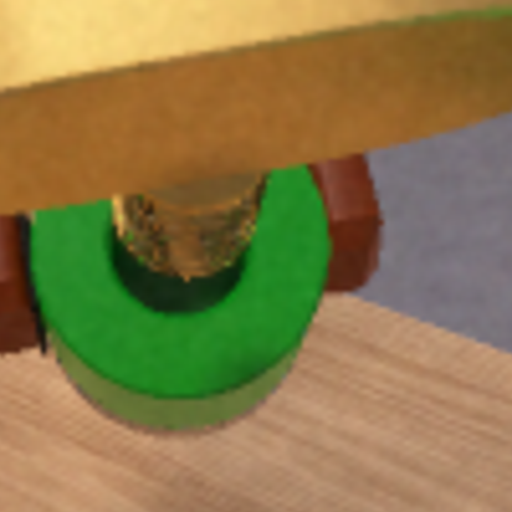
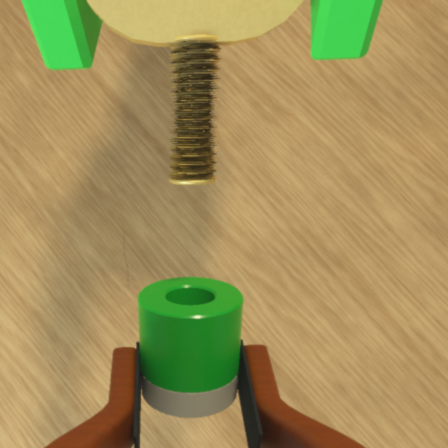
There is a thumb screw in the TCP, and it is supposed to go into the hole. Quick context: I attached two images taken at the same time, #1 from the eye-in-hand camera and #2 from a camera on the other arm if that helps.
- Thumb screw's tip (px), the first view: [185, 206]
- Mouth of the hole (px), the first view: [179, 241]
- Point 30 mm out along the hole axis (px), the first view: [186, 151]
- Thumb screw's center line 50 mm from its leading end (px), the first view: [206, 15]
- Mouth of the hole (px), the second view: [190, 294]
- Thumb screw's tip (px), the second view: [192, 181]
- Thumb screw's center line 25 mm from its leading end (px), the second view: [195, 38]
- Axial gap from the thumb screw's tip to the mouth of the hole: 23.9 mm
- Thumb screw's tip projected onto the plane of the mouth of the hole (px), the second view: [191, 290]
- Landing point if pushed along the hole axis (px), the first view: [180, 271]
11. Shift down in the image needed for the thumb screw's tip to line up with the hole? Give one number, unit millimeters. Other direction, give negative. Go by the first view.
-2.3
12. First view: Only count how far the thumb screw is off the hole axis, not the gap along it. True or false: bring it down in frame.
False
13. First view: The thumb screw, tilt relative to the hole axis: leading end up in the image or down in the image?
Up
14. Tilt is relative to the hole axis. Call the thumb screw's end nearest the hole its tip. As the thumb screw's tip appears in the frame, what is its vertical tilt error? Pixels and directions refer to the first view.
Tip tilted up
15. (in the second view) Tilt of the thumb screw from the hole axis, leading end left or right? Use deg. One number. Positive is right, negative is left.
0
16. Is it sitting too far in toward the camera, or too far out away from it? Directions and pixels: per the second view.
Too far out away from it
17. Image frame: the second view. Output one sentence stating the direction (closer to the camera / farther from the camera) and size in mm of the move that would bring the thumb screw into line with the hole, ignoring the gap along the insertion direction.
Move it 2.3 mm closer to the camera.
